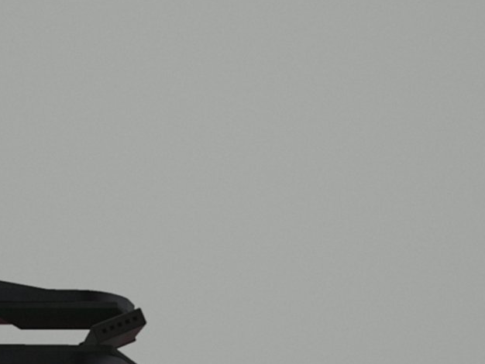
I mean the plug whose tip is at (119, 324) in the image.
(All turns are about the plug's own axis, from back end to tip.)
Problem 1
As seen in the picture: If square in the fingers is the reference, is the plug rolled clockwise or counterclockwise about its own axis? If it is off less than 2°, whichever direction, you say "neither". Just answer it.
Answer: Counterclockwise

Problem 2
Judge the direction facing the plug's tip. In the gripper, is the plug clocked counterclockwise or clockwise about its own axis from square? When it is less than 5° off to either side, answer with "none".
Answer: Counterclockwise

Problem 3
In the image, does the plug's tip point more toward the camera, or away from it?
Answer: Toward

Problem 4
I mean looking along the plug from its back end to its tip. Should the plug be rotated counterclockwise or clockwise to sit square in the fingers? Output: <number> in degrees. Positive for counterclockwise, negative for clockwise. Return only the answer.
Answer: 28
